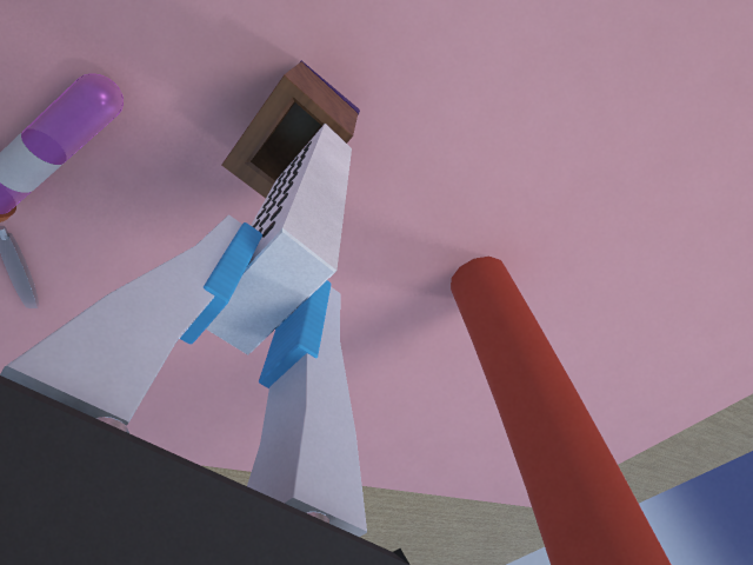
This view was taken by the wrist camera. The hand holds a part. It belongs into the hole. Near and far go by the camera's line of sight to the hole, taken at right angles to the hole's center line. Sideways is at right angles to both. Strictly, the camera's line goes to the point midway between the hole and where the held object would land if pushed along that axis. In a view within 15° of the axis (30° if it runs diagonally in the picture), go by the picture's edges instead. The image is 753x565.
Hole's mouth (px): (285, 146)
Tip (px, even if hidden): (313, 164)
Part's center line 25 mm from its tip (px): (307, 179)
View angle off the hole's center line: 20 degrees
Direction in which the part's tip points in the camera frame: [-0.02, -0.53, 0.85]
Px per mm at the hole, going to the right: 1.9
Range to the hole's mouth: 25.3 cm
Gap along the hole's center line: 13 mm
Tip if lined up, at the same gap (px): (281, 153)
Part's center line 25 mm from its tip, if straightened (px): (306, 181)
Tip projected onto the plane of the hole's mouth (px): (316, 157)
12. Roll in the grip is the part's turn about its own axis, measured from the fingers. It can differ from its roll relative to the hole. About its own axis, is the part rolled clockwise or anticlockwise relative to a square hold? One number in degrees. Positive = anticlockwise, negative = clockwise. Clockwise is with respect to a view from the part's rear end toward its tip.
-2
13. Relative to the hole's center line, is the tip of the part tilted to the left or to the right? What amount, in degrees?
Left, 1 degree
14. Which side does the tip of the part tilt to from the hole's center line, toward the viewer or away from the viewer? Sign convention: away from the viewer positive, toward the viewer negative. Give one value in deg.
3
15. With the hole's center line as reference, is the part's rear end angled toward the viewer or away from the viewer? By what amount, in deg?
Toward, 3 degrees
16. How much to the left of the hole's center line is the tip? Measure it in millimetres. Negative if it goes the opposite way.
-17
